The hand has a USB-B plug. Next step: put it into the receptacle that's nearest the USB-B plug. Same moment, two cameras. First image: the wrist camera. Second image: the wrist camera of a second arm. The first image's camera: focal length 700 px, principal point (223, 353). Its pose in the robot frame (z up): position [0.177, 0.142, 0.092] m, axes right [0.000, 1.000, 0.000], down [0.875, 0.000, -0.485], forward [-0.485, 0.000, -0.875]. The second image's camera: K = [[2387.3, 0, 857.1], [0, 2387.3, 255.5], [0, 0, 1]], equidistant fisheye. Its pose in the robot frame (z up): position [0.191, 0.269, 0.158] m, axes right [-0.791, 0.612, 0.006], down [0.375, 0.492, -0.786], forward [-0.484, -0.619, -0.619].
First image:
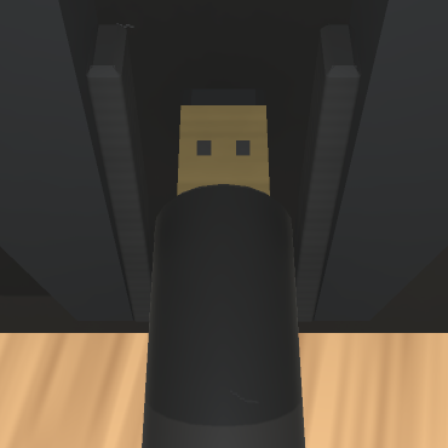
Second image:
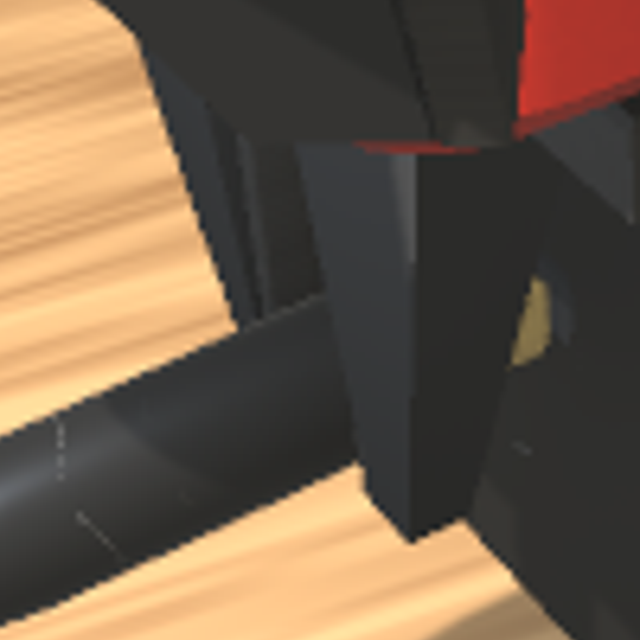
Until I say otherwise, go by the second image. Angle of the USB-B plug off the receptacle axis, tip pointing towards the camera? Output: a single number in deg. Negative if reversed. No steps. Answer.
0
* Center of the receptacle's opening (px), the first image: (223, 120)
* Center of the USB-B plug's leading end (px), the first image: (223, 133)
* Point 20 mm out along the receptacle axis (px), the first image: (223, 285)
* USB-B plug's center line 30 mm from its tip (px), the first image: (223, 411)
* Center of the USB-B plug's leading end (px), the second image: (523, 295)
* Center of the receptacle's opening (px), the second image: (544, 287)
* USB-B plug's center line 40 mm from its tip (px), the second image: (52, 510)
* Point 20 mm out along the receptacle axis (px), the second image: (316, 390)
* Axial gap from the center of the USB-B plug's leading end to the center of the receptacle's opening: 1.9 mm
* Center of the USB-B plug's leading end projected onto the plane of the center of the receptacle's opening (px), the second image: (544, 286)
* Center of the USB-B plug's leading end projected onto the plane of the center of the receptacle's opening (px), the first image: (223, 119)
